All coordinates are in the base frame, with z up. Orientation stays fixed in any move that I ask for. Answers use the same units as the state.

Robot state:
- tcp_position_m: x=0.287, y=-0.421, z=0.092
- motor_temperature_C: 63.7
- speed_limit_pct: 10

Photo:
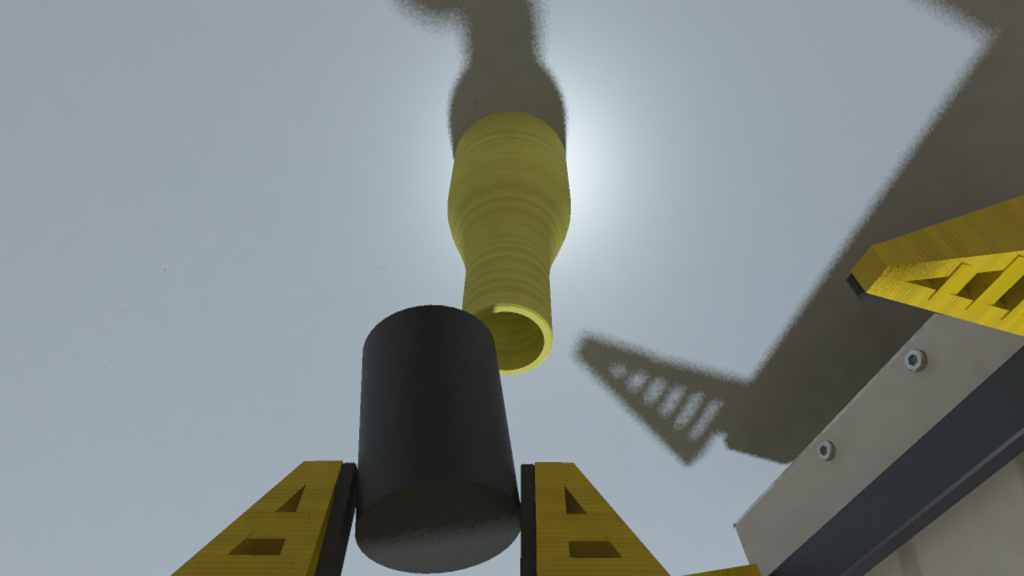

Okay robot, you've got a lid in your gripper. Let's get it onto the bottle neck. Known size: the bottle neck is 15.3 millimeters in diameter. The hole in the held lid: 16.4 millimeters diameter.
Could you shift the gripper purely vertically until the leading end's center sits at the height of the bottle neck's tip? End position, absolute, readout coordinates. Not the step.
x=0.287, y=-0.421, z=0.084
